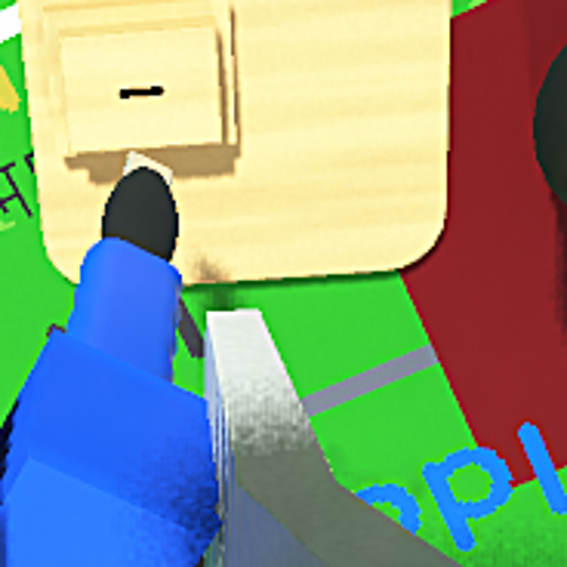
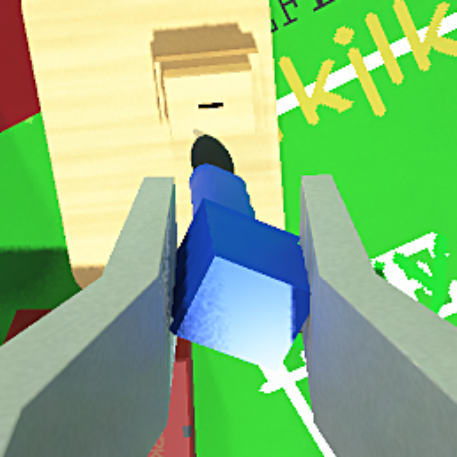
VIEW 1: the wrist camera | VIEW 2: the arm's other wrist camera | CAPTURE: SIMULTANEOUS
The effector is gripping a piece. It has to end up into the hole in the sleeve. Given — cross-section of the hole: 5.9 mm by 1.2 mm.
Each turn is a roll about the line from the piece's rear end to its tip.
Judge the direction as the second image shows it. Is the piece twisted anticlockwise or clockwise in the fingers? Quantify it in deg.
Clockwise, 26.1 deg
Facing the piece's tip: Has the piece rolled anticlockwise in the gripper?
Yes
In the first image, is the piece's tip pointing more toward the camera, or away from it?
Away
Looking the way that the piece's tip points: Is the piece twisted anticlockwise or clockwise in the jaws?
Clockwise
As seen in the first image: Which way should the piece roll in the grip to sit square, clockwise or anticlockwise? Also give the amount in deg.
Anticlockwise, 26.1 deg
